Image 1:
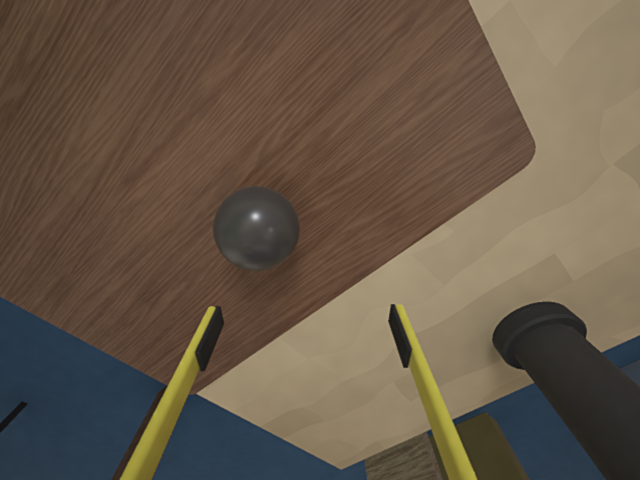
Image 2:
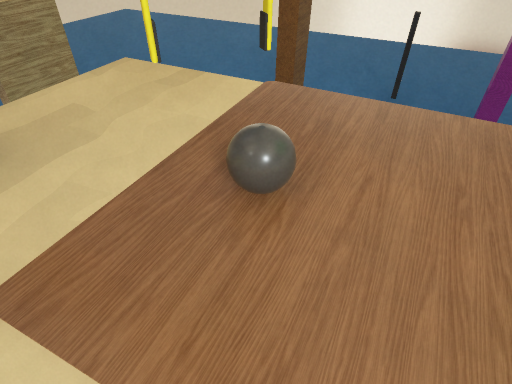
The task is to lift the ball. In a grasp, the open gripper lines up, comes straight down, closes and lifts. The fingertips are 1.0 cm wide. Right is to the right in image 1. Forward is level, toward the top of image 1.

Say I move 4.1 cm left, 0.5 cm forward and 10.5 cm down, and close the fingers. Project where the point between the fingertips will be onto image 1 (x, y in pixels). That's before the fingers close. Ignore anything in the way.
[257, 213]

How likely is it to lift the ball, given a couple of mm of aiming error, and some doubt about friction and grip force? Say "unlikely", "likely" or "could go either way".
likely
